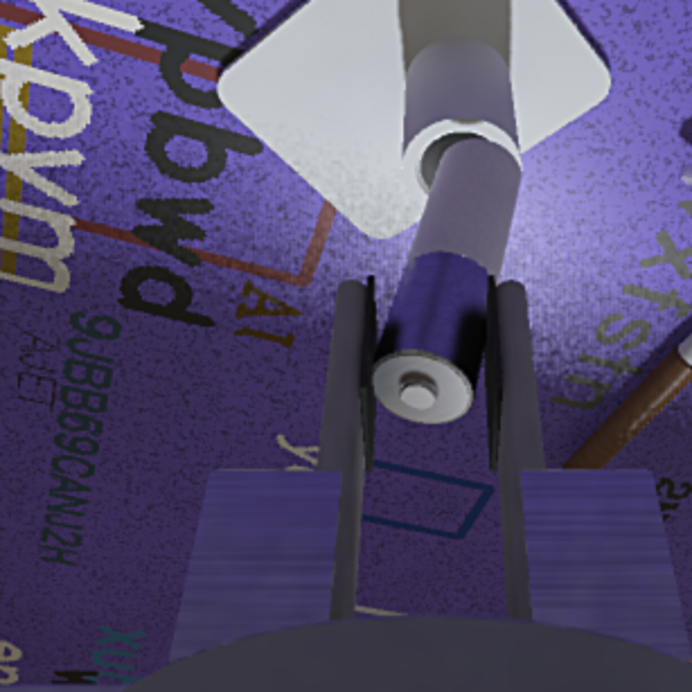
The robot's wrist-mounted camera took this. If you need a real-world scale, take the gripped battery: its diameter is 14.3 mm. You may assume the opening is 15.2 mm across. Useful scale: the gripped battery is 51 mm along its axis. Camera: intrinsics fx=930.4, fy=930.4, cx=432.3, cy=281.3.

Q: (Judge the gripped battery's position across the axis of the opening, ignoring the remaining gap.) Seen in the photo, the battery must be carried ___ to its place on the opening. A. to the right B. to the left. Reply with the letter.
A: B

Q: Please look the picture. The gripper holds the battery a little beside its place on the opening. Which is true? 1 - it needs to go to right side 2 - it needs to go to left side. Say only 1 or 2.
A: 2

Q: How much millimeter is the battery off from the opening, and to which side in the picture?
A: 3.3 mm to the right

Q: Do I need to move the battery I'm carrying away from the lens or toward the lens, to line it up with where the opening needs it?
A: I need to move it away from the lens.

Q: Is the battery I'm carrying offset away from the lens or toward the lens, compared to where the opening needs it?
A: It's offset toward the lens.

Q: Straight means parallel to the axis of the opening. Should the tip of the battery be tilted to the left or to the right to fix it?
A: The tip should be tilted to the left.

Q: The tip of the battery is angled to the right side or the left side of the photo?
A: It is angled to the right side.

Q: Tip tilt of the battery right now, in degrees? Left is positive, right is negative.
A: -11°
